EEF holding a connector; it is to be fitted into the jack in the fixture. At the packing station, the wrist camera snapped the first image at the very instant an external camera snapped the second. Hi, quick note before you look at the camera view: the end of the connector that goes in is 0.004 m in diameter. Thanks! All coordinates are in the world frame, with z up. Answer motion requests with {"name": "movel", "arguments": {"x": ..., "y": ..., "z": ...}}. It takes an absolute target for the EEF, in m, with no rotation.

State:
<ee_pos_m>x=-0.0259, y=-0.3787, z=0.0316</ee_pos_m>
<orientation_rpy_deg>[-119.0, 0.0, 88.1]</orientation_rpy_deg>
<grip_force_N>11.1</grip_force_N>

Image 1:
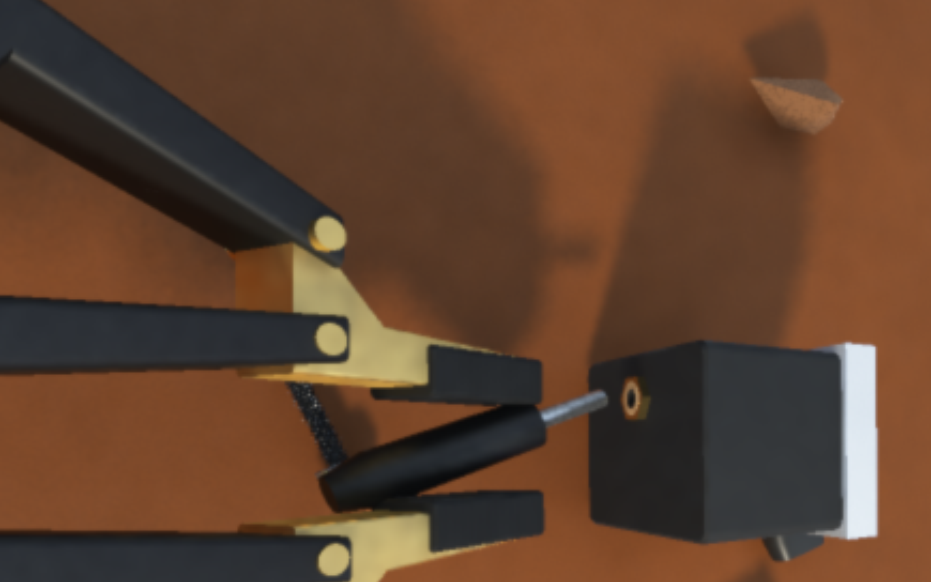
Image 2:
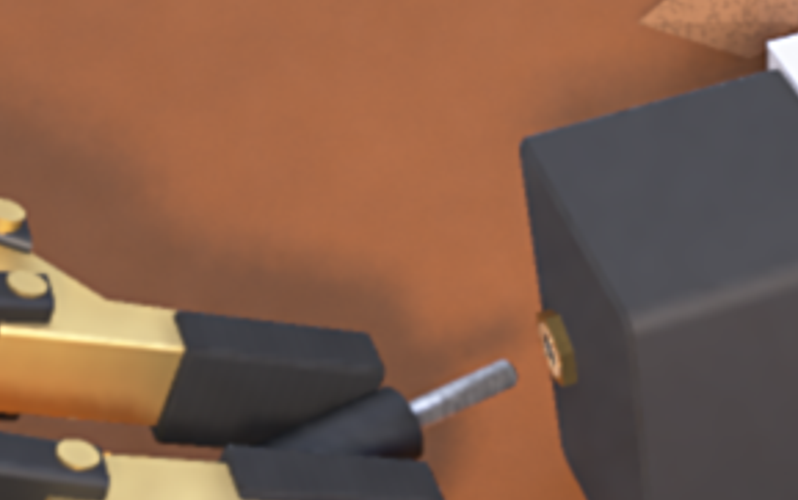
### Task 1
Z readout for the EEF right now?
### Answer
0.0316
